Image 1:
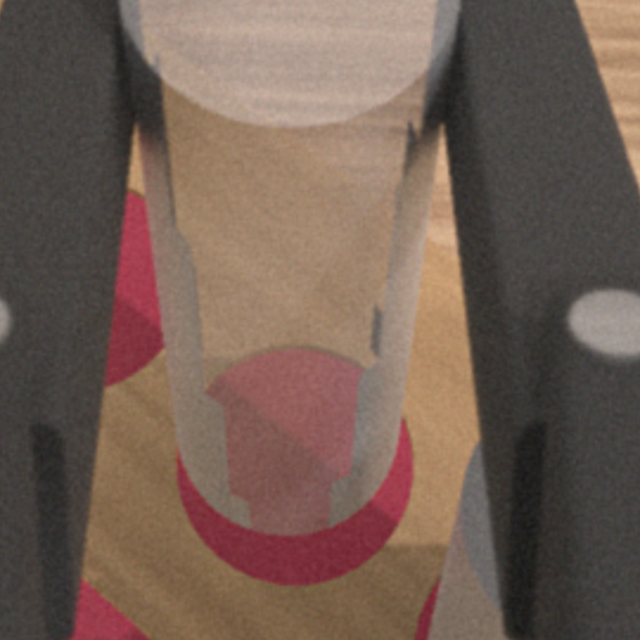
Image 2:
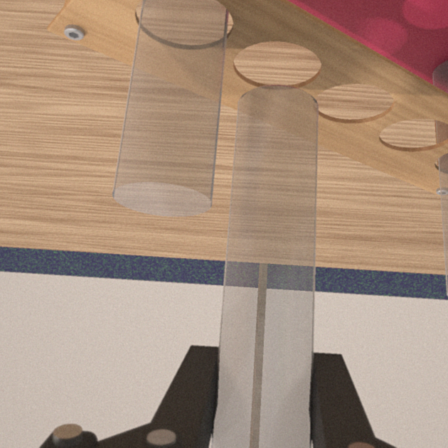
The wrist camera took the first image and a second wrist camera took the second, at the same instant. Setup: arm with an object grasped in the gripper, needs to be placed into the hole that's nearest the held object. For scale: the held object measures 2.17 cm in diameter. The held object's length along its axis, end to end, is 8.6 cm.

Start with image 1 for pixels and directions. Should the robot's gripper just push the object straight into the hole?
Yes. It's lined up and straight, so guide it straight in.
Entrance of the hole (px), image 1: (294, 460)
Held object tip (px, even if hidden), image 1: (287, 423)
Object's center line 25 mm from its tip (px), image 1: (288, 329)
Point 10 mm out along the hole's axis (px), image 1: (295, 428)
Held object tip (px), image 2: (278, 103)
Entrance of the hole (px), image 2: (277, 67)
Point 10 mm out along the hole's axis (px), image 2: (275, 99)
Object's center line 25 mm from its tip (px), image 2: (273, 189)
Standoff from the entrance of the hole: 11.3 mm
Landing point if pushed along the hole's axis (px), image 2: (279, 67)
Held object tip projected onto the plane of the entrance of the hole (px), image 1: (287, 460)
